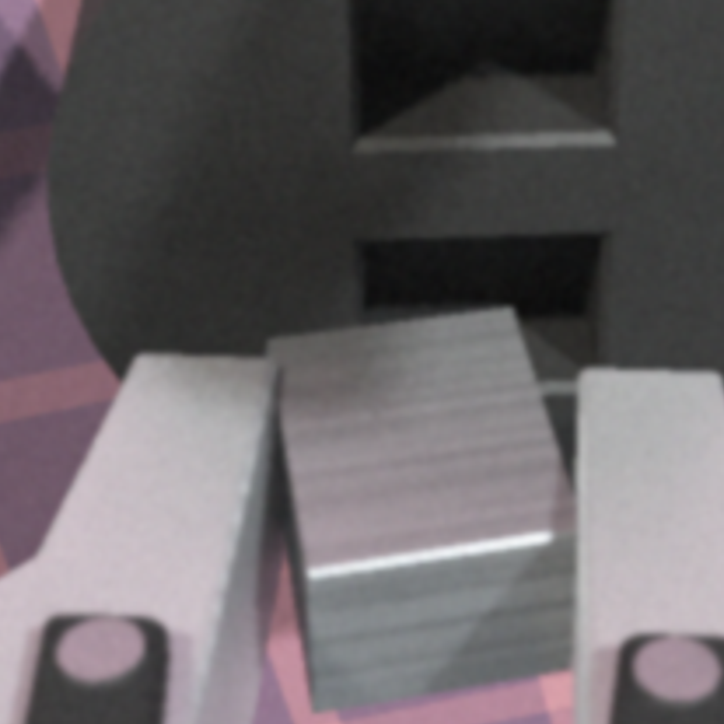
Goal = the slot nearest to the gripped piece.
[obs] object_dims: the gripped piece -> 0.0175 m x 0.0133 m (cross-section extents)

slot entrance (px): (482, 318)
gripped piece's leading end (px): (390, 390)
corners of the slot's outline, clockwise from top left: (362, 247), (604, 238), (597, 385), (365, 394)
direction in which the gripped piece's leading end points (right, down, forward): [-0.22, -0.51, 0.83]
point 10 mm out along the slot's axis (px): (492, 403)
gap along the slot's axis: 11.1 mm
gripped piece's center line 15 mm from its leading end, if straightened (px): (396, 541)
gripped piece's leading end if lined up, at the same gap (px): (493, 413)
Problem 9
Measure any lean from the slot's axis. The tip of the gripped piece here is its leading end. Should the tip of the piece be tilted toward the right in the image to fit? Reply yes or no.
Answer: yes
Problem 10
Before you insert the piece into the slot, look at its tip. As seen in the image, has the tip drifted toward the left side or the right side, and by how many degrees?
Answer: The left side, 8 degrees
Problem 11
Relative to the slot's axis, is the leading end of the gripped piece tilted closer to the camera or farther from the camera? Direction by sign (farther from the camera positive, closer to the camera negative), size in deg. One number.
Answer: -5
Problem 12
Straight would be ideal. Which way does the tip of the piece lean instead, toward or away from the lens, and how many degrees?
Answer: Toward the lens, 5°
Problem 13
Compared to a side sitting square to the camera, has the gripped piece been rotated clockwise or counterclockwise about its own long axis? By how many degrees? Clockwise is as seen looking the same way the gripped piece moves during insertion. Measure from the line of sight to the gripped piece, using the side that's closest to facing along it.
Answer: 10 deg clockwise
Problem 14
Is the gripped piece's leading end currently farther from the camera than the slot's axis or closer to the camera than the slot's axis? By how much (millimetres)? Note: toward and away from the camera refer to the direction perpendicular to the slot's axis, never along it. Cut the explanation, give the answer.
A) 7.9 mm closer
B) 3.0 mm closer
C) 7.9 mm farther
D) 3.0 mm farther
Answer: B
